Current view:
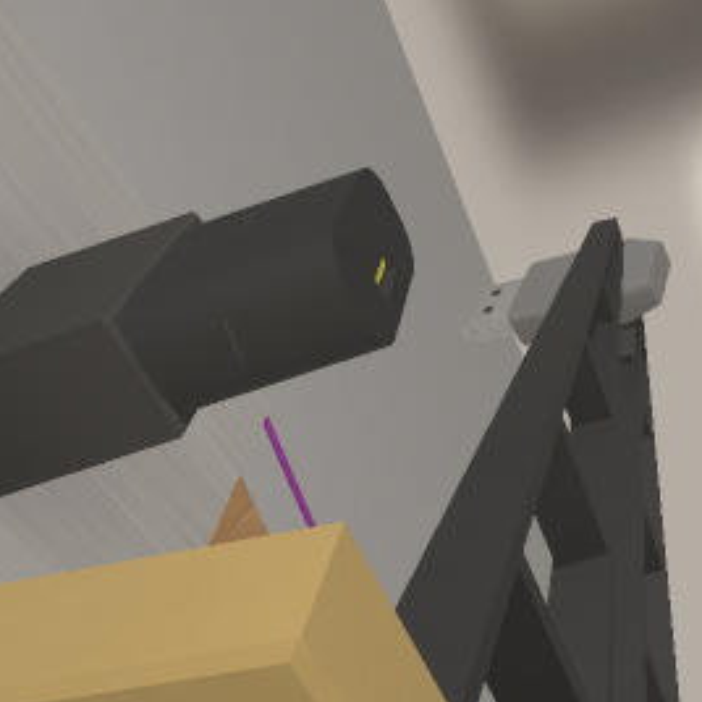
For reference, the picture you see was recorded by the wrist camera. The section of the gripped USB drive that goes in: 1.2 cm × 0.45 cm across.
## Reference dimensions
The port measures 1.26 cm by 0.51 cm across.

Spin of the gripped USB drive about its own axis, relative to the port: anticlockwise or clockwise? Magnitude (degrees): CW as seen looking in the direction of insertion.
anticlockwise, 2 degrees
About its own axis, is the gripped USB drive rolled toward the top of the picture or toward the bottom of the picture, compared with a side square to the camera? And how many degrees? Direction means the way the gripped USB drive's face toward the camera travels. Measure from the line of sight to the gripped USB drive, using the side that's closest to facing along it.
down, 31 degrees
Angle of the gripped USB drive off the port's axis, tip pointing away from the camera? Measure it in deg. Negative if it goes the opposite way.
17
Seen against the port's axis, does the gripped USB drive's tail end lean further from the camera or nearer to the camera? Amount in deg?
nearer, 17 degrees
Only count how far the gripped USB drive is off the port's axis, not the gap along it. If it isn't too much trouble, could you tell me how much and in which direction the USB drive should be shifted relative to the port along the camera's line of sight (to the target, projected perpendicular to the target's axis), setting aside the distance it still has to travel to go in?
4 mm away from the camera
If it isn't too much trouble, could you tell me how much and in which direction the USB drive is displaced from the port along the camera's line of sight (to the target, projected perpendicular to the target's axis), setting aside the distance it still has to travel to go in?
4 mm toward the camera
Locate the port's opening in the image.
(386, 274)
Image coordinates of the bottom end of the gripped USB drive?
(471, 316)
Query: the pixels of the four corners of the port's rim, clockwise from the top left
(385, 248), (396, 270), (386, 300), (375, 278)
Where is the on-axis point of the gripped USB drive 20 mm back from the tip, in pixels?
(566, 294)
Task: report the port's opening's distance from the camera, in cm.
18.5 cm
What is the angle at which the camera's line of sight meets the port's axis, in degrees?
72 degrees
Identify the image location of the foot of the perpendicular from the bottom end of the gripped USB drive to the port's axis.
(455, 251)
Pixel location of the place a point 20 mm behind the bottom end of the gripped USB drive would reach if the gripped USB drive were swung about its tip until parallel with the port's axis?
(572, 283)
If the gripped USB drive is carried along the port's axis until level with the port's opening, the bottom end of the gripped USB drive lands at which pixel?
(400, 340)
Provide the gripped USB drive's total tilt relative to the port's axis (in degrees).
17 degrees
